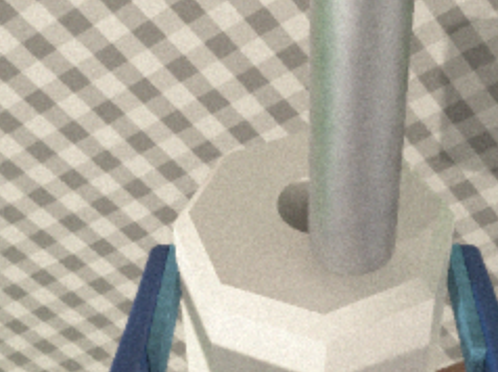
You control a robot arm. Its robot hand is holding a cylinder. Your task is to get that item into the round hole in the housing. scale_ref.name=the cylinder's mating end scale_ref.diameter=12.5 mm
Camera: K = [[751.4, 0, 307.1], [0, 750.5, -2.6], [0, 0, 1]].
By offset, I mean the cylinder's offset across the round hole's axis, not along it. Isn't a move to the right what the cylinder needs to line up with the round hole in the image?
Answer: No

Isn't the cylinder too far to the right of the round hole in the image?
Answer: Yes

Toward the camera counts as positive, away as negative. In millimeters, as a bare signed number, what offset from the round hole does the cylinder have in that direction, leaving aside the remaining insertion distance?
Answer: 8.5
